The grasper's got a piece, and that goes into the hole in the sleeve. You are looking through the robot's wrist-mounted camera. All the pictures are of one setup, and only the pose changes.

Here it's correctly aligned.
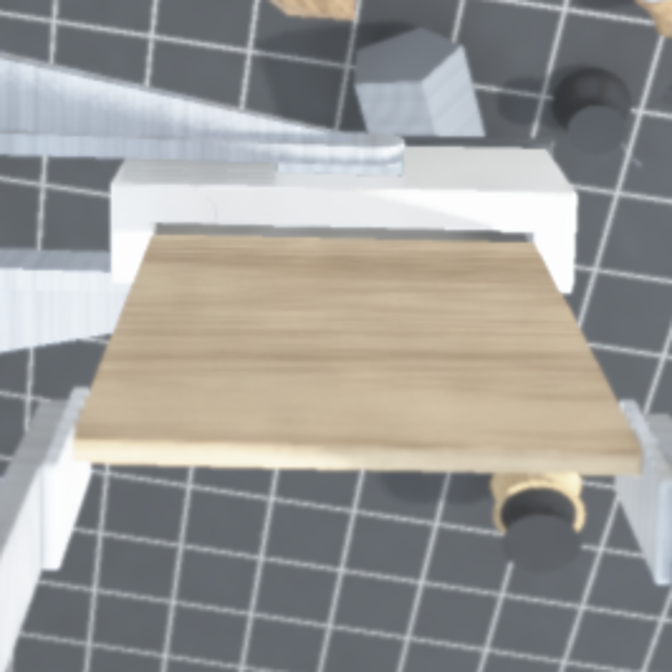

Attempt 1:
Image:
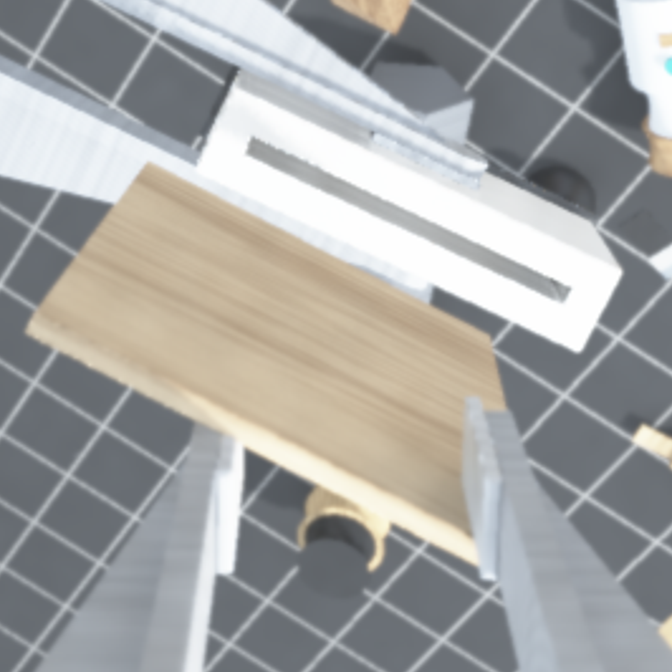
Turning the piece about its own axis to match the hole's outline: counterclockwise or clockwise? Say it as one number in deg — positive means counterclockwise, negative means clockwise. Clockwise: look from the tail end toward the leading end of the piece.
+1.6
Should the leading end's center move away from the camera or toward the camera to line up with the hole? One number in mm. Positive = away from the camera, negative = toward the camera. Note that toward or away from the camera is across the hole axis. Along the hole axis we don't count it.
+2
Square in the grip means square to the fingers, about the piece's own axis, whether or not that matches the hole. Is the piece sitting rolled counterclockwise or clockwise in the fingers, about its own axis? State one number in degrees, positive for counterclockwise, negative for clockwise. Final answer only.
-26.0
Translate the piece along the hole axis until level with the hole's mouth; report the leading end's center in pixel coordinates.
(316, 216)

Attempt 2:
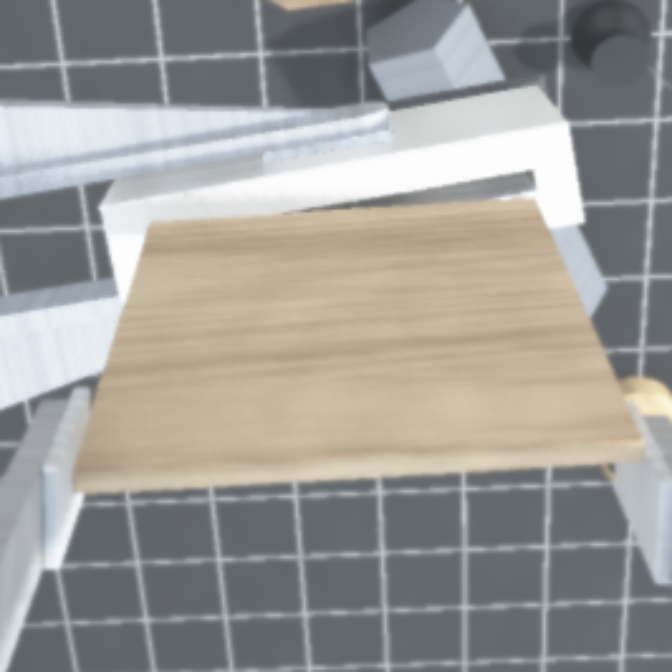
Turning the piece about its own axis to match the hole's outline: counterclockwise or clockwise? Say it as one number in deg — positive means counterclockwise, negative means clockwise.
+6.7
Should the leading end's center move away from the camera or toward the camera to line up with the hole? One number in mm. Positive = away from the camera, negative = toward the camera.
0
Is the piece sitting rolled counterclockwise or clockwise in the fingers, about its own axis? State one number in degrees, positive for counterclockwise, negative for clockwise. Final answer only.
+5.1
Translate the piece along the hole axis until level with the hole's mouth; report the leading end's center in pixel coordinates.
(342, 216)

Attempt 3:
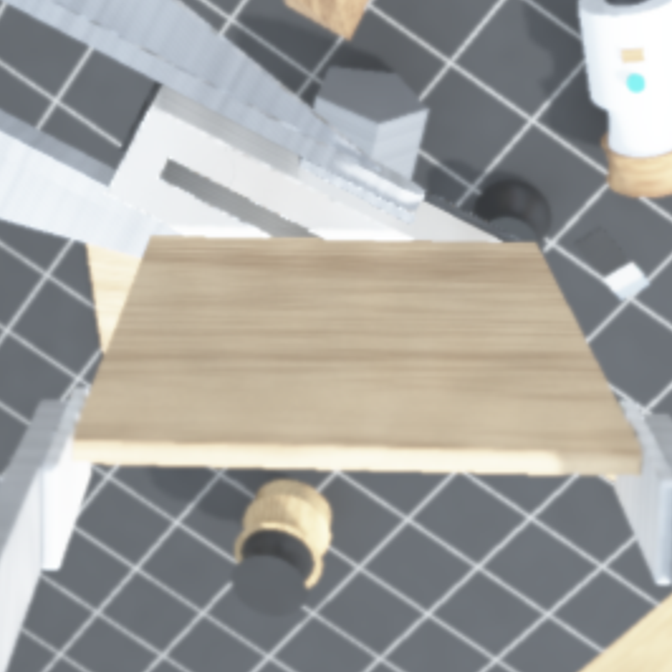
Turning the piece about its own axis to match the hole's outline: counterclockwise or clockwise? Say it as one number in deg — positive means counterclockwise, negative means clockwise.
-26.5
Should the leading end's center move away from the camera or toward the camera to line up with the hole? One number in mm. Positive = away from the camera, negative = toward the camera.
+2
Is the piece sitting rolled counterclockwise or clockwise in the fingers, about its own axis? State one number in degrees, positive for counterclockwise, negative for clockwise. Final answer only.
0.0
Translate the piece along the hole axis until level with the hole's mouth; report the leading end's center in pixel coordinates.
(342, 240)

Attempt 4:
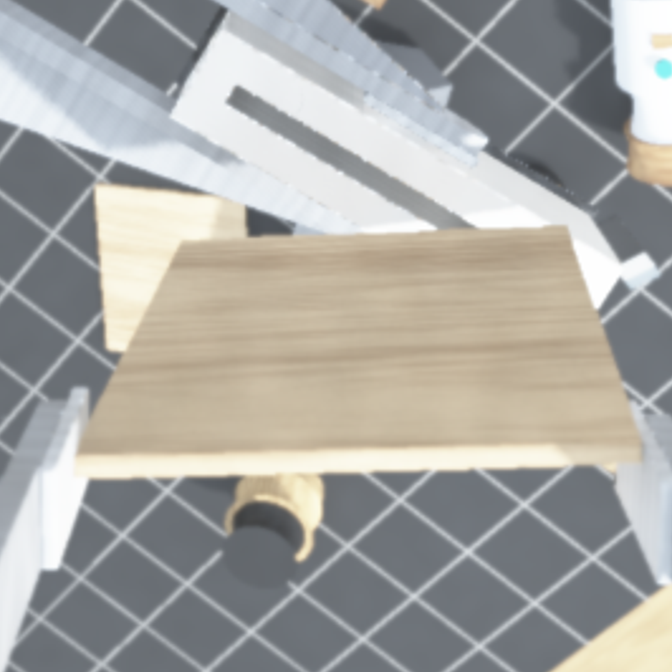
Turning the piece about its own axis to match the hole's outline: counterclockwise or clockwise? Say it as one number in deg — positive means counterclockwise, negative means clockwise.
-34.8
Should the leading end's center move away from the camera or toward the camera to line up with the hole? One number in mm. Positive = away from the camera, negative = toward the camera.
-6
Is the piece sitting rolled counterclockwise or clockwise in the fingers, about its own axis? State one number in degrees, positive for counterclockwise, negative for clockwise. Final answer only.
+4.9
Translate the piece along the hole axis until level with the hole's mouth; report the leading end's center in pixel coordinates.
(371, 236)

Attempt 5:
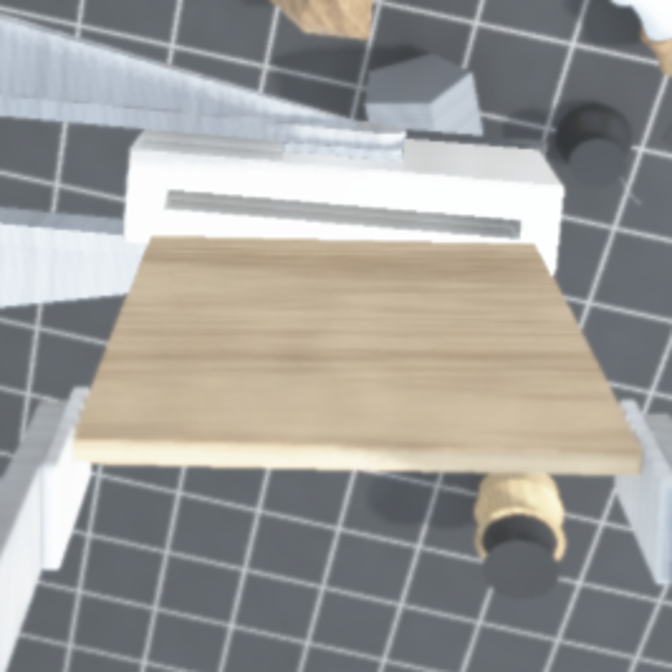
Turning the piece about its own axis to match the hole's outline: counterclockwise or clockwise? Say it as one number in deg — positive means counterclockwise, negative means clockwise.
-3.5
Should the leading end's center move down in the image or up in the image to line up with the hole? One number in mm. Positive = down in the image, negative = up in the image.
0
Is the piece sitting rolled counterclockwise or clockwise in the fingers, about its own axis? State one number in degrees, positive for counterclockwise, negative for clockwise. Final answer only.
0.0
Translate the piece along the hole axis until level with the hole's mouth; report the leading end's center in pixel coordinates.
(343, 214)

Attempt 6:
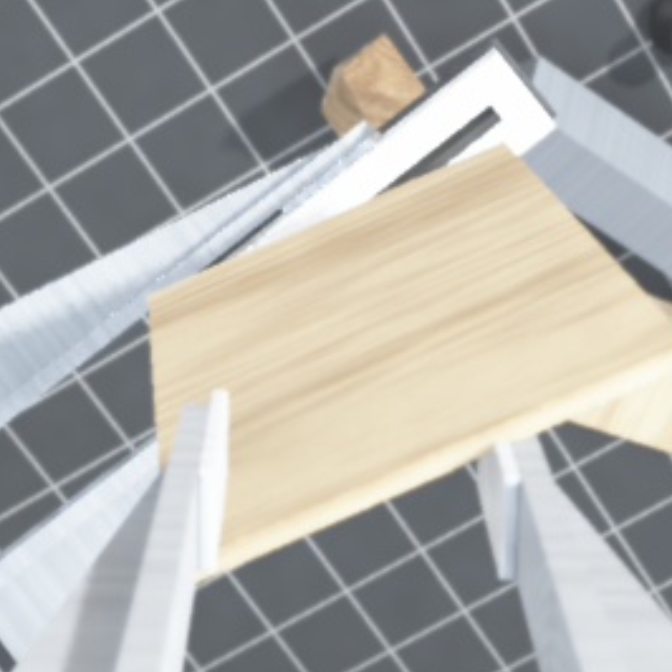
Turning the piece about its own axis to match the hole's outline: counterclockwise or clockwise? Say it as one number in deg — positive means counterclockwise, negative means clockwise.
+16.3
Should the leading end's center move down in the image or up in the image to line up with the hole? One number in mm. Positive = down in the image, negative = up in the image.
+3
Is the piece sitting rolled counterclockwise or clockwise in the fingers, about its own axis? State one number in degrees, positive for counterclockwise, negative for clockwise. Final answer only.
+23.4
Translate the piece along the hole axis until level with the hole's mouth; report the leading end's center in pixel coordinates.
(344, 201)
